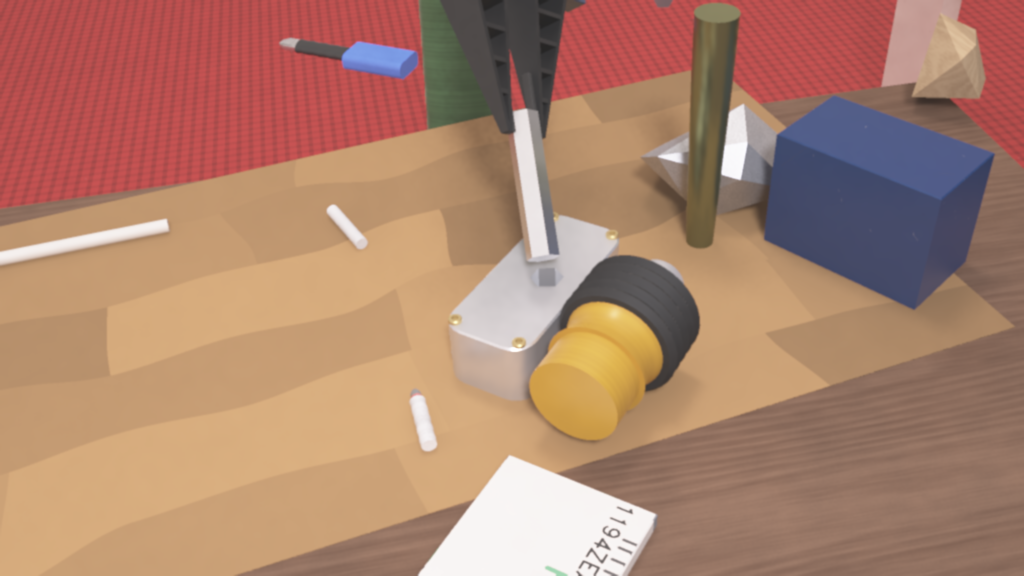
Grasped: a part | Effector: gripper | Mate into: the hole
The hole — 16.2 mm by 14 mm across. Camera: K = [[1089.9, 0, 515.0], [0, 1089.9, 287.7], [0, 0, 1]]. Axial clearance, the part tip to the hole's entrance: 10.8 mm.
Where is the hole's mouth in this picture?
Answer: (546, 277)
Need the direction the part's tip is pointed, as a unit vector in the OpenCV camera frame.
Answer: [0.14, 0.98, -0.16]
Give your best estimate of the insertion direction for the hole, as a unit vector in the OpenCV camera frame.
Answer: [0.04, 0.78, 0.63]
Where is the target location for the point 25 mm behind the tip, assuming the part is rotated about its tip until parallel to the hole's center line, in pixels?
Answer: (541, 214)
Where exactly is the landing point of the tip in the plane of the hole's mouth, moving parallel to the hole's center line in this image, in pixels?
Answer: (543, 276)
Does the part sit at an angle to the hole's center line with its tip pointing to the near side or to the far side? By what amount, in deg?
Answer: 48° to the near side
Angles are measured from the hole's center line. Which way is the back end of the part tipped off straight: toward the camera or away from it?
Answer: The back end is tipped away from the camera.
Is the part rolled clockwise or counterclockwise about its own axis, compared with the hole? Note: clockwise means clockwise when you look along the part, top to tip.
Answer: Clockwise
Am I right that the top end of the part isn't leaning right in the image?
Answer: Yes
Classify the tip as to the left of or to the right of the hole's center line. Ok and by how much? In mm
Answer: 1.4 mm left
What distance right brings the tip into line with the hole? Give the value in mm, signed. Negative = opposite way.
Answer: 1.4
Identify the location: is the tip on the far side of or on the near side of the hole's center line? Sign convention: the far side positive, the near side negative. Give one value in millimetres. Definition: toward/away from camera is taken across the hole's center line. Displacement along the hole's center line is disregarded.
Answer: 0.9
